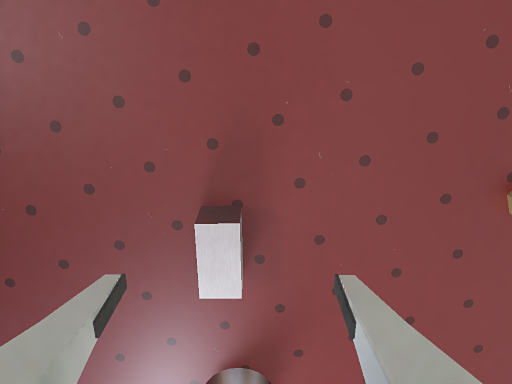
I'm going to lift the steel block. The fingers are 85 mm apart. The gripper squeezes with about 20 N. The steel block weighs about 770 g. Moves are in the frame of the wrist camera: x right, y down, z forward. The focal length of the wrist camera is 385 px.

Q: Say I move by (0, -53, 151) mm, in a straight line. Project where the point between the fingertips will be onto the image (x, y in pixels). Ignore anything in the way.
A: (242, 170)

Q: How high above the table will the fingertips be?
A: 22 mm

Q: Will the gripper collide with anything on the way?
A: No

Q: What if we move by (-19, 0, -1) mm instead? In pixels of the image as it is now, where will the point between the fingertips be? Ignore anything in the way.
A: (184, 281)

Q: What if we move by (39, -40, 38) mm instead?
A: (311, 184)

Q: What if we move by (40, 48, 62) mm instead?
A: (307, 338)

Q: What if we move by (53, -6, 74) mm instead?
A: (325, 241)
